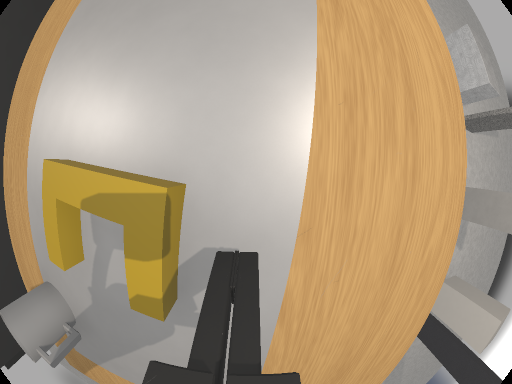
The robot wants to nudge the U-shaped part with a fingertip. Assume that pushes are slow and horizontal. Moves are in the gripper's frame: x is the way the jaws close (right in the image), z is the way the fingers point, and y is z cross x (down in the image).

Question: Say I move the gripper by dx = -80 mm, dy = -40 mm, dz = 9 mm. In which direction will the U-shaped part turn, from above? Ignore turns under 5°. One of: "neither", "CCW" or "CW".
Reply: CCW

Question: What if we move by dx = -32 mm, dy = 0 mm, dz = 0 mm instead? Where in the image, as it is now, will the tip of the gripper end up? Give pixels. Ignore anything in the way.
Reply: (186, 256)

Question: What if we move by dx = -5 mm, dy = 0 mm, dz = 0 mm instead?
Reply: (229, 258)
